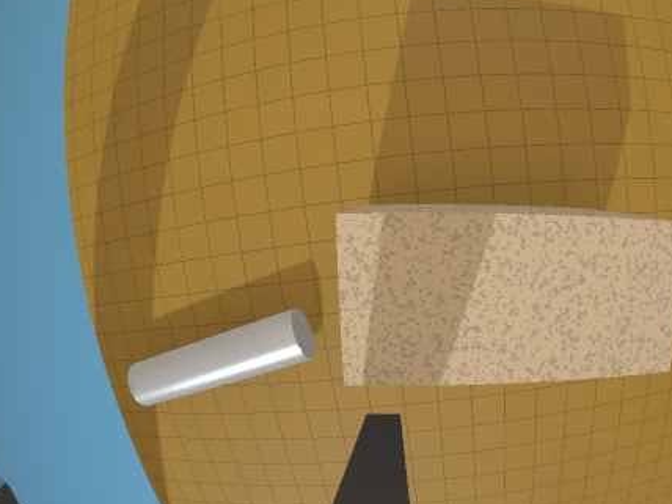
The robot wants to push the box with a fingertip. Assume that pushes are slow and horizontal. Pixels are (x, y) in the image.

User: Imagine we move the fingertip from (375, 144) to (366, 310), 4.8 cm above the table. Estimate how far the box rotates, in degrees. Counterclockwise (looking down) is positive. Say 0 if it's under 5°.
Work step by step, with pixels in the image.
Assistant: In the image, it goes mostly down.
The center of mass is at (498, 273).
The push's line passes left of the center of mass.
Pushing down, left of the center of mass, turns it counterclockwise.
Answer: 37
